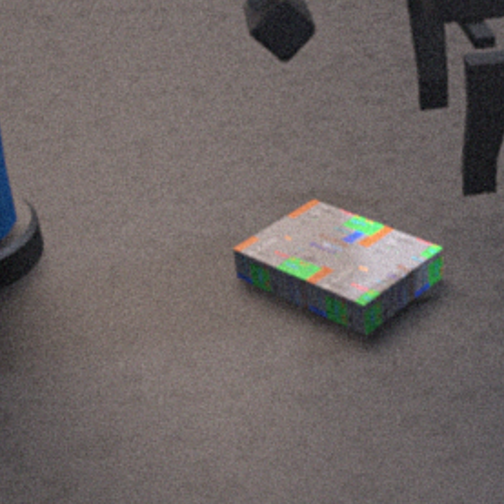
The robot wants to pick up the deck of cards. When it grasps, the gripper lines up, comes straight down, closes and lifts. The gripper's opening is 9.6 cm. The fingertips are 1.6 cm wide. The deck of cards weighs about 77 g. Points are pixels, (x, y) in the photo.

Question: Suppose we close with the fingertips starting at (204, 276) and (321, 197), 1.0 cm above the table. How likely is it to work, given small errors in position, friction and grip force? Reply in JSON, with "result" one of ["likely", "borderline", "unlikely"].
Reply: {"result": "borderline"}
